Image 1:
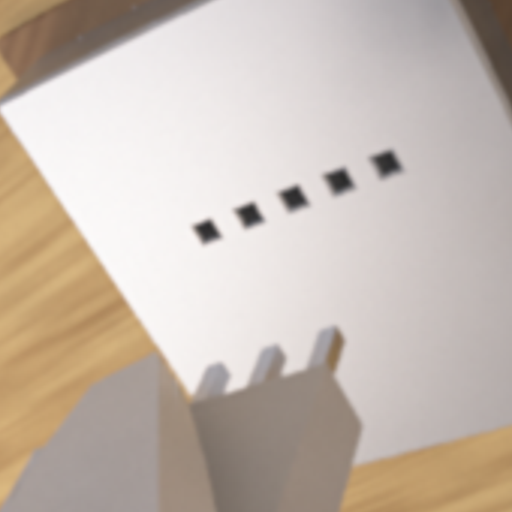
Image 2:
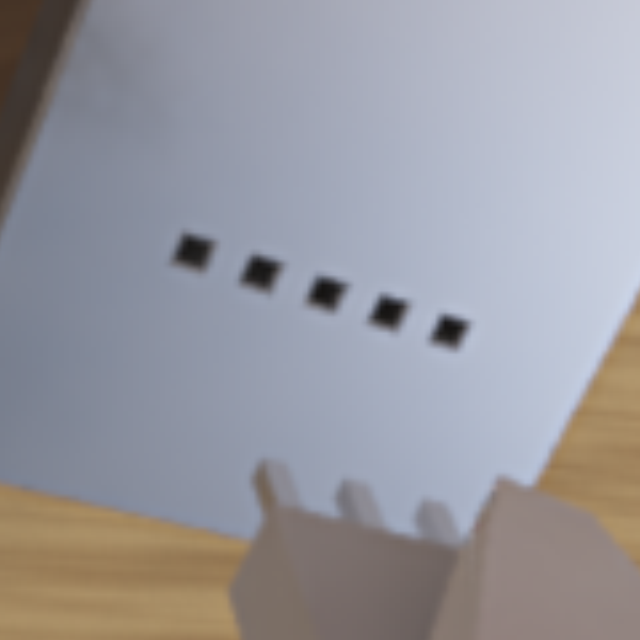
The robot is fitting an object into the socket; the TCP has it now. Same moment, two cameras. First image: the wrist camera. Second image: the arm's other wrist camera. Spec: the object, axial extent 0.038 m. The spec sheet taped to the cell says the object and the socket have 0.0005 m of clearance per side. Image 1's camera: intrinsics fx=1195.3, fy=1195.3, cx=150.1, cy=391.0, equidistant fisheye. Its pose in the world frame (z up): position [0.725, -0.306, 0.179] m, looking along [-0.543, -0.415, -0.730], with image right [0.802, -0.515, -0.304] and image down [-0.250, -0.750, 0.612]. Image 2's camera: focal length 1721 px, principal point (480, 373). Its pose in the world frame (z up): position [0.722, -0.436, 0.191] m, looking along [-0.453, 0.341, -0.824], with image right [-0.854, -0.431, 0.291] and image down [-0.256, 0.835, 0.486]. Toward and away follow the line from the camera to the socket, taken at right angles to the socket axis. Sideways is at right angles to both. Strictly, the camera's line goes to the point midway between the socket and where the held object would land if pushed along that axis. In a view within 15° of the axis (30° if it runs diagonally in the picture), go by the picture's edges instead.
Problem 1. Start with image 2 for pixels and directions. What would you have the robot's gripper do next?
It's lined up and straight, so push it straight in.
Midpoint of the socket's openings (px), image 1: (293, 199)
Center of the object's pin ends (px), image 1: (219, 370)
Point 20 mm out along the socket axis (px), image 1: (263, 268)
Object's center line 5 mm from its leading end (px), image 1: (208, 395)
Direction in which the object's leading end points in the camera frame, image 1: [0.31, -0.61, 0.73]
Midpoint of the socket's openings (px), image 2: (326, 294)
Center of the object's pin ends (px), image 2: (429, 511)
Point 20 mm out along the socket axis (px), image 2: (368, 382)
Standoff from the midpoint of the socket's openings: 43.8 mm
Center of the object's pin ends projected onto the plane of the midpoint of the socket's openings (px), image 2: (324, 295)
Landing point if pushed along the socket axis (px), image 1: (293, 198)
